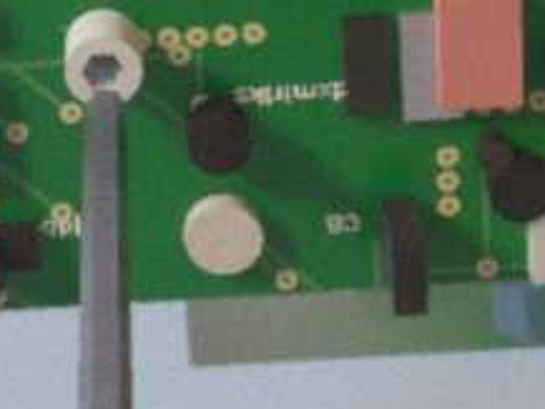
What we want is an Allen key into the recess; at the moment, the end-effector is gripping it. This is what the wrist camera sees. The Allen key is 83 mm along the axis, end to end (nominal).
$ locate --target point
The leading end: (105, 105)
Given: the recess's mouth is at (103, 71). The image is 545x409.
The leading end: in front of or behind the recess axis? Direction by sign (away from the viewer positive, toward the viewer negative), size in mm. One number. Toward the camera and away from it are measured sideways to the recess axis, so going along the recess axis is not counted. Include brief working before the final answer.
Leading end at (105, 105), recess at (103, 71)
Gap along the axis ≈ 4.4 mm
Pushed straight in, it lands at (106, 79)
Its miss has a component of 7.5 px away from the viewer
Scale that way ≈ 10.62 px/mm
Offset = 7.5 / 10.62 = 0.7 mm
Final answer: 0.7
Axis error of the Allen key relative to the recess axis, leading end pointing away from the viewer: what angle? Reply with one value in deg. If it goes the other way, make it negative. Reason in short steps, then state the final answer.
Leading end at (105, 105)
30 mm back along its center line: (105, 321)
If it were straight, that would be at (100, 328)
The difference has a component of 7.5 px toward the viewer
At about 13.02 px/mm, that's 7.5 / 13.02 = 0.6 mm
Its rear end leans asin(0.6 / 30) = 1° that way, so its leading end points away from the viewer
Final answer: 1
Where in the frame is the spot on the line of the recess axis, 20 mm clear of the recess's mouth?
(99, 200)
